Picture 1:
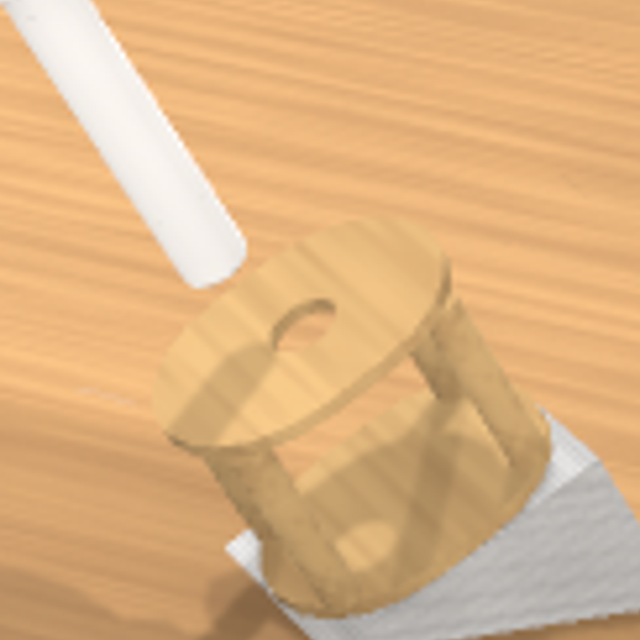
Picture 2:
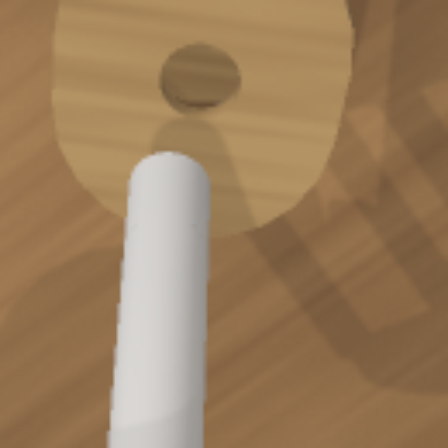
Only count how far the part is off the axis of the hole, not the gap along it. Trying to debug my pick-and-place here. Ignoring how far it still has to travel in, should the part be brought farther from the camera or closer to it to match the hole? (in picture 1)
Closer
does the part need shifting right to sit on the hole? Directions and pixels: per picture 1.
yes
